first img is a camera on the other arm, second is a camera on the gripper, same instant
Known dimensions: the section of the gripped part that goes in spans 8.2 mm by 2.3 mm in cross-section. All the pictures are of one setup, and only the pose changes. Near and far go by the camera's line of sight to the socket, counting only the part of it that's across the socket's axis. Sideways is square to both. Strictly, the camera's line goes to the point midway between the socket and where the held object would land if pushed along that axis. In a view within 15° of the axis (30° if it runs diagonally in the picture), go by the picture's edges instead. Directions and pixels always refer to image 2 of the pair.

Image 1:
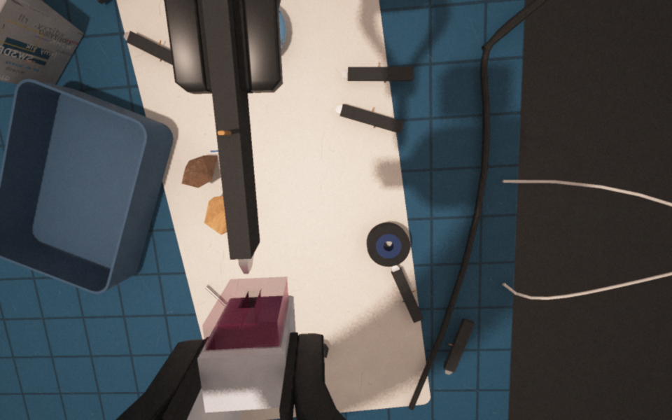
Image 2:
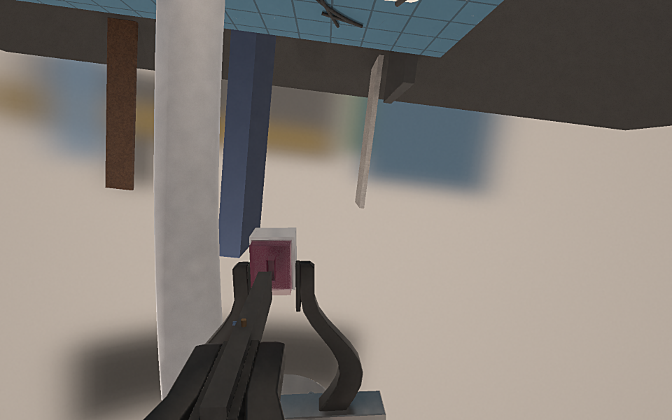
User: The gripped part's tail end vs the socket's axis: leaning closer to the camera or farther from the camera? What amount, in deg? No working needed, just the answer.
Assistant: 0.0°
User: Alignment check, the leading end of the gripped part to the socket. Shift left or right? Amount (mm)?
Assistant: 0 mm
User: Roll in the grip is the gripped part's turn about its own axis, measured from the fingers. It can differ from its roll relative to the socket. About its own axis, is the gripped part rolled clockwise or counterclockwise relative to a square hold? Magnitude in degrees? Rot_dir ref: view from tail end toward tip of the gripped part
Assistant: 0.0°
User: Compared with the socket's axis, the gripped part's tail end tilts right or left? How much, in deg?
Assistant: 0.0°
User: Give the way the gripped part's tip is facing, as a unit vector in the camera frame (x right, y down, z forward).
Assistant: [-0.06, -0.20, 0.98]
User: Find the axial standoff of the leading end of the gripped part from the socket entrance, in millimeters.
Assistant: 8 mm

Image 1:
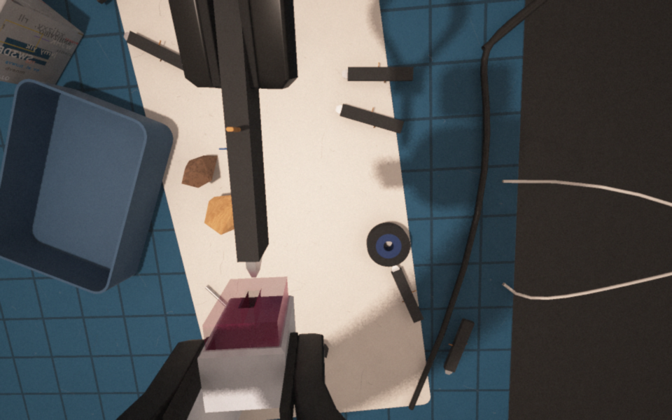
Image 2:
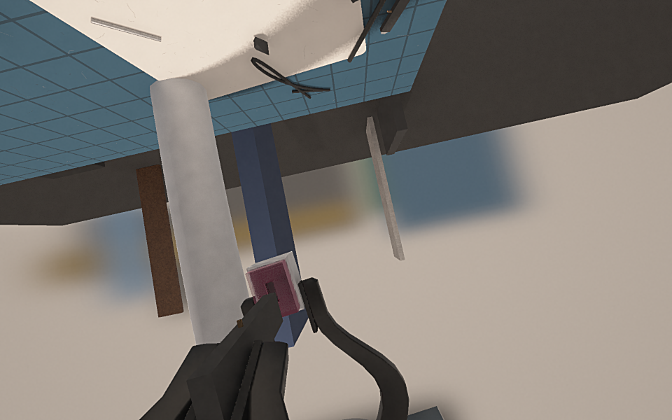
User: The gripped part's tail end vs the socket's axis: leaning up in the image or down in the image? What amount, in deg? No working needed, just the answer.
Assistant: Up, 0.3°
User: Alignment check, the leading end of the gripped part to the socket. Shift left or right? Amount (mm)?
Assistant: Left, 4 mm
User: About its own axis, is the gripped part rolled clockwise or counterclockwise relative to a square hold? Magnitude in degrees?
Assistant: Counterclockwise, 15.8°
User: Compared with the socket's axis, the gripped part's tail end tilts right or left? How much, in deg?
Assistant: Right, 0.5°
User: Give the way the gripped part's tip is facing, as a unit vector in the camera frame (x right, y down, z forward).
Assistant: [0.00, 0.03, 1.00]
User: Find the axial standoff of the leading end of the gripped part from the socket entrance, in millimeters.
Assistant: 9 mm

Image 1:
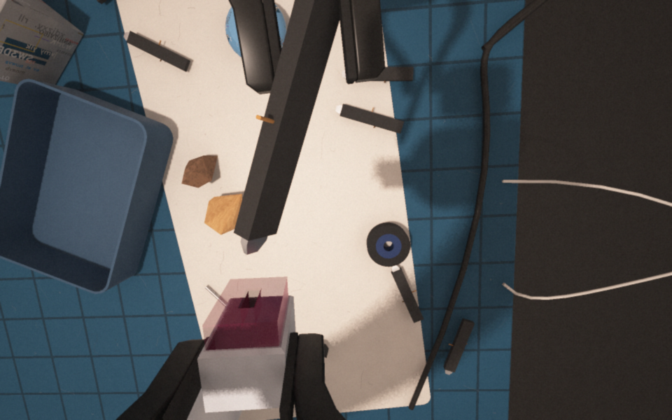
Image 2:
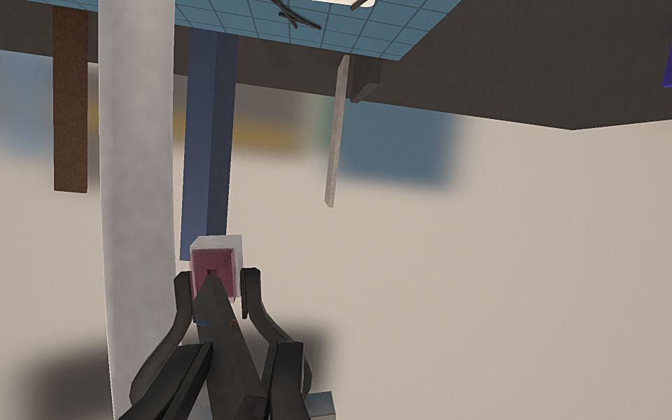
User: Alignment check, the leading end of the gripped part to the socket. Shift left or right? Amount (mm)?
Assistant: Right, 2 mm
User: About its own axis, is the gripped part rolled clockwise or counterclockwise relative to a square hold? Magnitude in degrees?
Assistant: Clockwise, 30.0°
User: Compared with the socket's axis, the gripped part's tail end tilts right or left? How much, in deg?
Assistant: Right, 17.0°
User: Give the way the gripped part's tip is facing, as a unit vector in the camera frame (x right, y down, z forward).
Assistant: [-0.48, -0.20, 0.86]
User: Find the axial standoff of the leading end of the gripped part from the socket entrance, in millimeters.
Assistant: 11 mm

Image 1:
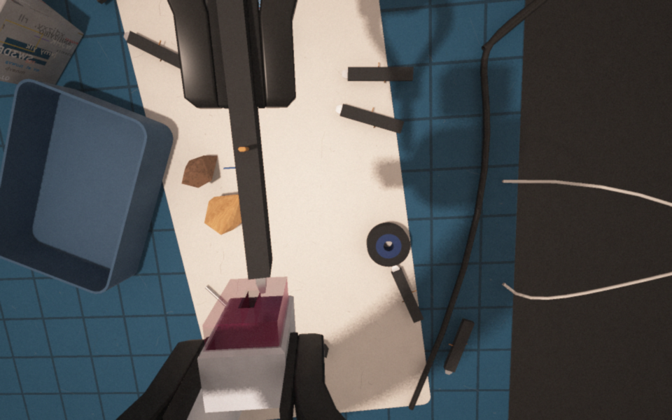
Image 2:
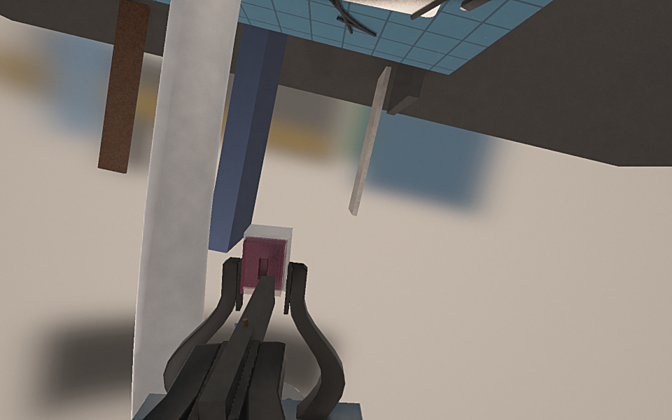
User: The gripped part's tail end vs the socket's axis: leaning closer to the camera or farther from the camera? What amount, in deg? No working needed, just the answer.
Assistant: Closer, 1.6°
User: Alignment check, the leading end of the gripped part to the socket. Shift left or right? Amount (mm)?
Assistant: Left, 5 mm
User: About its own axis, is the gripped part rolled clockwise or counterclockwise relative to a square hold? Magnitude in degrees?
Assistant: Clockwise, 0.4°
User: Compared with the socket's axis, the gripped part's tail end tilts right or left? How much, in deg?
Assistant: Left, 2.0°
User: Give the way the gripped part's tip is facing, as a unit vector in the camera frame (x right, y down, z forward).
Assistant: [-0.04, -0.16, 0.99]
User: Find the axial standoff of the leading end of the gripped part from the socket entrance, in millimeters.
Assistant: 4 mm

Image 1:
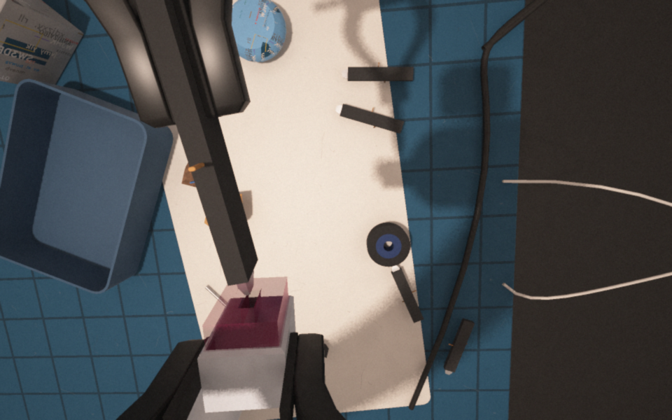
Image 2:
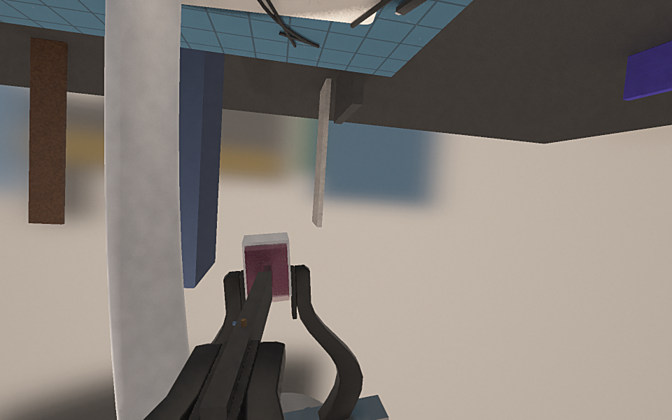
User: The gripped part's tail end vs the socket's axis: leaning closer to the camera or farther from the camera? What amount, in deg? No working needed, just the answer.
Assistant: Farther, 4.3°
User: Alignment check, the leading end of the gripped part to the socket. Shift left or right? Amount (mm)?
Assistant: 0 mm
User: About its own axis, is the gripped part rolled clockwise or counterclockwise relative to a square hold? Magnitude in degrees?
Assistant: 0.0°
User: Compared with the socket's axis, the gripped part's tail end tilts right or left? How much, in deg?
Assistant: Left, 8.7°
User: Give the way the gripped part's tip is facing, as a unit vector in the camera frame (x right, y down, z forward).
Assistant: [-0.06, -0.20, 0.98]
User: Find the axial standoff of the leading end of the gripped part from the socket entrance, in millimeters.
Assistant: 2 mm

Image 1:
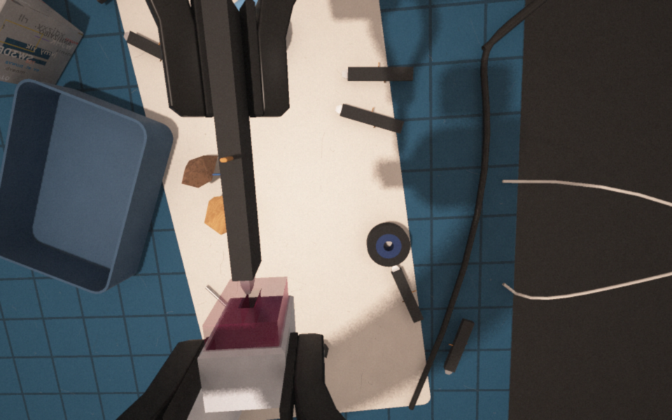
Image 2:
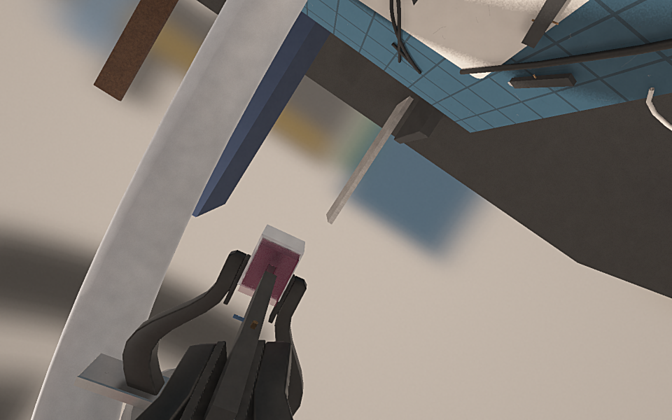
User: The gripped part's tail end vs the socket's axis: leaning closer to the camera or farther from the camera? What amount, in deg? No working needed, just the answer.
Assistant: Closer, 0.1°
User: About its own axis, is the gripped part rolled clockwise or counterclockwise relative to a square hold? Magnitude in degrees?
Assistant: Clockwise, 26.5°
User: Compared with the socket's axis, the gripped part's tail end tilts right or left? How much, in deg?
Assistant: Left, 0.1°
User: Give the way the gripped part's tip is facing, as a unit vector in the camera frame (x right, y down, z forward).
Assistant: [-0.06, -0.20, 0.98]
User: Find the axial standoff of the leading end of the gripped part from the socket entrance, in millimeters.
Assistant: 2 mm
